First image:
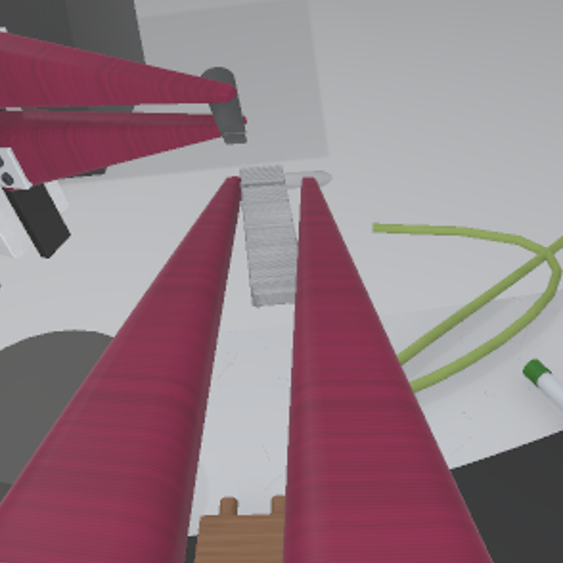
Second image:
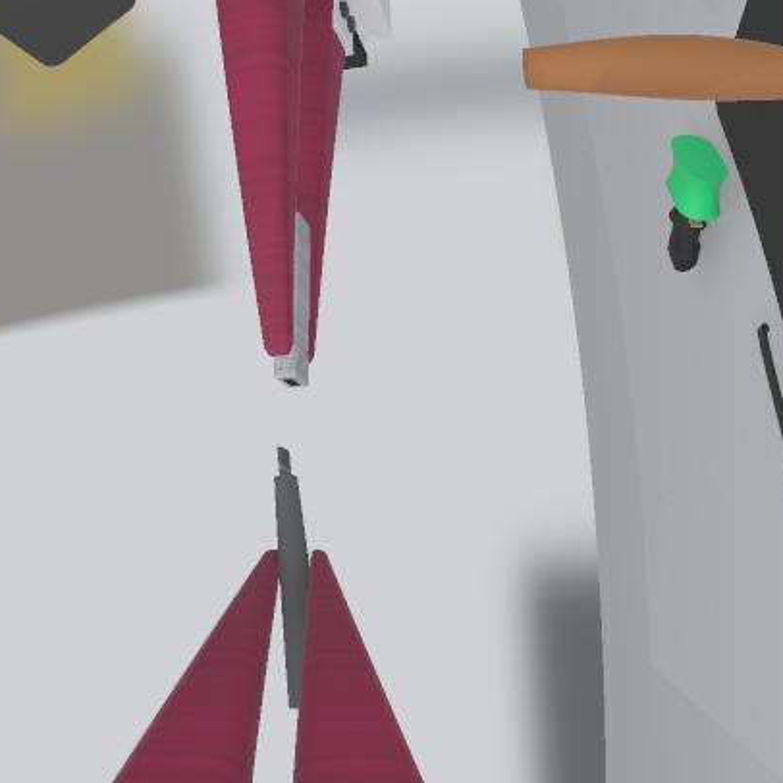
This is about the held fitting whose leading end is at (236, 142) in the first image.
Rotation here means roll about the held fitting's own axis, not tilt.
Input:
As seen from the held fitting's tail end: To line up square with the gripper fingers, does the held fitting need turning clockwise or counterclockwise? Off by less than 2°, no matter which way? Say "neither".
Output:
clockwise
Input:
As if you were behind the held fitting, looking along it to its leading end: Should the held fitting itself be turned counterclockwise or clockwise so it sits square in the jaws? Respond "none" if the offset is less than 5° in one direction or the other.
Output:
clockwise
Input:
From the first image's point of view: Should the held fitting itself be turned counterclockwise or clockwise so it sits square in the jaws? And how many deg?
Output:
counterclockwise, 17°
